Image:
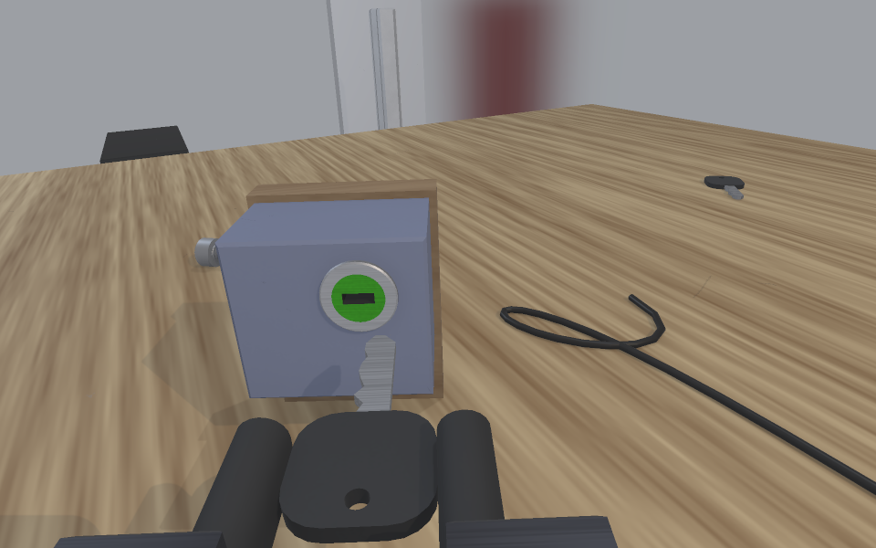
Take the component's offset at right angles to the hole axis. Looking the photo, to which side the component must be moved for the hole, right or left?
Left
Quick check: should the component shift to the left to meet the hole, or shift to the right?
It should shift to the left.
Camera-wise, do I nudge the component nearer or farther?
nearer
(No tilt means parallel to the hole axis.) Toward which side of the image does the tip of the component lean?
Left
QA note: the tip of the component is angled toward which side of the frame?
Left
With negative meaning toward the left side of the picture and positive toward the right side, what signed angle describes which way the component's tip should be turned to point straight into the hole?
+1.7°
